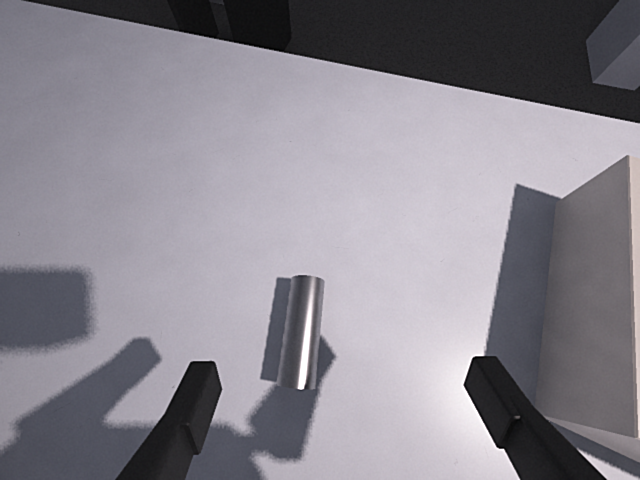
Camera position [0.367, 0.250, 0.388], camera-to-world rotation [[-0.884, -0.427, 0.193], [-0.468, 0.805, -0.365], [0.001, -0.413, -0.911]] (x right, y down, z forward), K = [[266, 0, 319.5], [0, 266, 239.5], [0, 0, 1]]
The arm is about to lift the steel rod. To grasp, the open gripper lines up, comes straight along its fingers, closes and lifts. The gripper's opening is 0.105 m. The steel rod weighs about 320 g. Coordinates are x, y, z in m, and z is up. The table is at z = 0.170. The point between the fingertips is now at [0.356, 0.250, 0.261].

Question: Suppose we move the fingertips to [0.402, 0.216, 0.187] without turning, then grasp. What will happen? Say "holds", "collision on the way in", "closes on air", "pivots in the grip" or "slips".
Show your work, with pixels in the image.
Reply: Open fingertips: [231, 293] and [369, 291]
Their height above the table: 0.017 m
Way in: clear.
The fingers overlap it by 0.023 m from their tips.
Width at the pads: 0.026 m
Once gripped, the pads press on it head-on.
Weight: about 320 g
Center of mass: [302, 329]
The pads can hold that.
Answer: holds

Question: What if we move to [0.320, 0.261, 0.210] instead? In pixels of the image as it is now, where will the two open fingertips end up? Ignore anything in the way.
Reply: [290, 424] and [478, 420]

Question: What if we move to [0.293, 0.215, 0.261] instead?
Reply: [388, 371] and [633, 367]

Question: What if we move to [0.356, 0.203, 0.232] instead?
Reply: [284, 294] and [463, 291]

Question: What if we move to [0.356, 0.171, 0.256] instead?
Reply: [310, 232] and [499, 229]

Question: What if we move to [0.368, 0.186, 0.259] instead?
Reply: [275, 243] and [474, 240]

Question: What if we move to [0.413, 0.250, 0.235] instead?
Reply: [151, 318] and [340, 315]

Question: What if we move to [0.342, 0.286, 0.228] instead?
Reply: [220, 461] and [439, 457]
